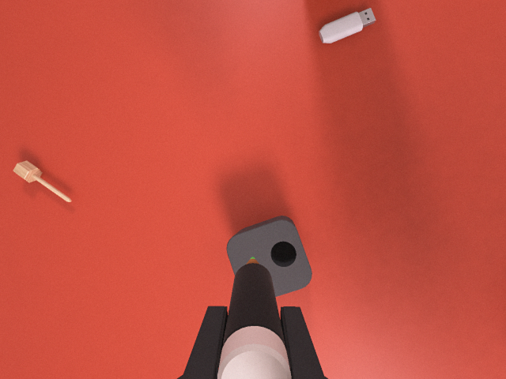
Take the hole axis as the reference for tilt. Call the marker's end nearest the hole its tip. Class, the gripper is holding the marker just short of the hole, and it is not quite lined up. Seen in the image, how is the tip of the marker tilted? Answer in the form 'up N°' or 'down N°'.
up 4°
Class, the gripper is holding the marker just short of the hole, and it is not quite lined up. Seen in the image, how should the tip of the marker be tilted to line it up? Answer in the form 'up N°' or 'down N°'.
down 4°
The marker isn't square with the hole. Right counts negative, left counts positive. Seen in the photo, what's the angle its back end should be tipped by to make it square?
7°
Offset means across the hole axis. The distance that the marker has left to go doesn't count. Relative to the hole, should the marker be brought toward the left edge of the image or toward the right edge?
It should be brought toward the right edge.
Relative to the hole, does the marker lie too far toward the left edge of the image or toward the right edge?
It lies too far toward the left edge.
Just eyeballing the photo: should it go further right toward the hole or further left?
It should go further right.
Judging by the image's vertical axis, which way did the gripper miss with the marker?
Up
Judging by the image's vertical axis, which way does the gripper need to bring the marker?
Down
